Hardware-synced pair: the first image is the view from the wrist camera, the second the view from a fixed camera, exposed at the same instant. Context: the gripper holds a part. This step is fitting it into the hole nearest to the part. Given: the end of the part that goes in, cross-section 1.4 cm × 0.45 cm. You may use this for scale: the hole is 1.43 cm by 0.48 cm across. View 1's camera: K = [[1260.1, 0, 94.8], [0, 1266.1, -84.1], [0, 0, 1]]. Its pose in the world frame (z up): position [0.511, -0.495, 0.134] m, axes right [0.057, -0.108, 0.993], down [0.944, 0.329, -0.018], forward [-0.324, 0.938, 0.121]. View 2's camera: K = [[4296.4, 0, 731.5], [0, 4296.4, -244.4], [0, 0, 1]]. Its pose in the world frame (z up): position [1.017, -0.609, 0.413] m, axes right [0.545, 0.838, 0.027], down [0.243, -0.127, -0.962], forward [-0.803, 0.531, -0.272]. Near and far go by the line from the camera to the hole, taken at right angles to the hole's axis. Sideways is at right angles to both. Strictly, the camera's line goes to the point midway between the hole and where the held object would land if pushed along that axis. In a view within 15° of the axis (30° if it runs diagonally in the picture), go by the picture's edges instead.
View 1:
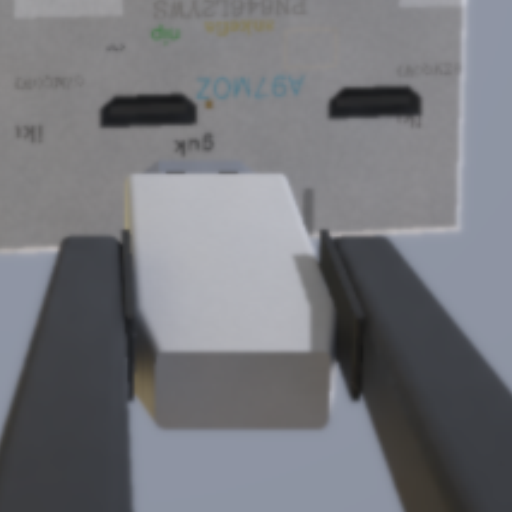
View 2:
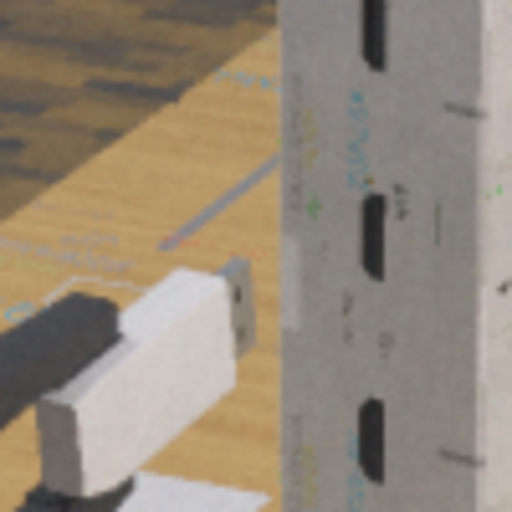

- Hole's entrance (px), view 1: (148, 110)
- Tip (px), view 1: (198, 177)
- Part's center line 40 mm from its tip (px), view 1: (235, 354)
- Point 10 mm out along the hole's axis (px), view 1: (160, 129)
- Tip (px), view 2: (242, 298)
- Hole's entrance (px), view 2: (372, 236)
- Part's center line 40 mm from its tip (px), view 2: (83, 428)
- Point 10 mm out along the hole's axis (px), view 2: (333, 256)
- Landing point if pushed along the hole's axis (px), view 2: (371, 231)
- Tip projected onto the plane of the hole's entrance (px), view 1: (153, 108)
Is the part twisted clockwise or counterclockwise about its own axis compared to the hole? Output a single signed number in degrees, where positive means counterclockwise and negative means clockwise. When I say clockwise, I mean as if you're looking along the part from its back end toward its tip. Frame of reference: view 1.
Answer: 0
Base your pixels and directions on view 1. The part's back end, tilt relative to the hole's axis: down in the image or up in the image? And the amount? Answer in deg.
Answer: Down, 4 degrees
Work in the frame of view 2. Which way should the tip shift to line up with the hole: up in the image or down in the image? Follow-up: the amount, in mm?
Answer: Down, 0.8 mm
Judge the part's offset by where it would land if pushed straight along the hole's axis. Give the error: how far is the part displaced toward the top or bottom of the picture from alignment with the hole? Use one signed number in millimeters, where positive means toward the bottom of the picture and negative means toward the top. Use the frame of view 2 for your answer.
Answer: -0.8 mm
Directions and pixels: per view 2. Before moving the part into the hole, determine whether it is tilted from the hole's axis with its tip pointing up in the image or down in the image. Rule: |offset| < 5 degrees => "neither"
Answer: Up
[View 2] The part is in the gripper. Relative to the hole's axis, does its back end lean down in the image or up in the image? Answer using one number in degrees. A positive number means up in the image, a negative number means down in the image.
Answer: -8
